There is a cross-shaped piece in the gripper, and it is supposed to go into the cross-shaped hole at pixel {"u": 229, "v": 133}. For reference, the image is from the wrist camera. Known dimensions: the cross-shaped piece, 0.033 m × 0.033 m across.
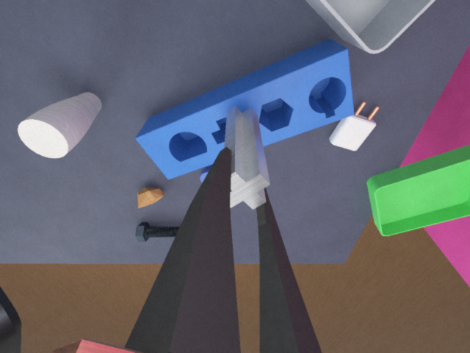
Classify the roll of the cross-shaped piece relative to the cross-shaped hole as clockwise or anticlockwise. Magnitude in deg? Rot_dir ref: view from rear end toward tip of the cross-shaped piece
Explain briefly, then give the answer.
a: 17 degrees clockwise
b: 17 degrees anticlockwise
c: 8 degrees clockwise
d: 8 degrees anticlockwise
Across its tip, its midline runs from (229, 129) to (254, 110)
Matched to the cross-shaped hole, that would run from (227, 126) to (256, 114)
So it's rolled about 17° anticlockwise
Answer: b

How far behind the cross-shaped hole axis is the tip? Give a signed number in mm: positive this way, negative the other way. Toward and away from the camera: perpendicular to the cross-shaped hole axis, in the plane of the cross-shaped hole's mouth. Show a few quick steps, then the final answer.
Tip at (241, 120), cross-shaped hole at (229, 133)
Gap along the axis ≈ 3.4 mm
Pushed straight in, it lands at (241, 119)
Its miss has a component of 14.0 px toward the viewer
Scale that way ≈ 0.85 px/mm
Offset = 14.0 / 0.85 = 16.5 mm
Answer: -16.5

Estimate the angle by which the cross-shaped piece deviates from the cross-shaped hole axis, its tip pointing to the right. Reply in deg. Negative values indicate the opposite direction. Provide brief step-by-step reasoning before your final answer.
Tip at (241, 120)
50 mm back along its center line: (242, 144)
If it were straight, that would be at (242, 146)
The difference has a component of 0.1 px to the left
At about 1.15 px/mm, that's 0.1 / 1.15 = 0.1 mm
Its rear end leans asin(0.1 / 50) = 0° that way
Answer: 0

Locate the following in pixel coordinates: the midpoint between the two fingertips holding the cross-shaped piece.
(243, 167)

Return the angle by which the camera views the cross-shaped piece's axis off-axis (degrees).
24 degrees

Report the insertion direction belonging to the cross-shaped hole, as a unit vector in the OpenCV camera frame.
[0.00, -0.64, 0.77]

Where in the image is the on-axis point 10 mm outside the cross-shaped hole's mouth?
(229, 137)

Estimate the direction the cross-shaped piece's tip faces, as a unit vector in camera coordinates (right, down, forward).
[0.00, -0.61, 0.79]
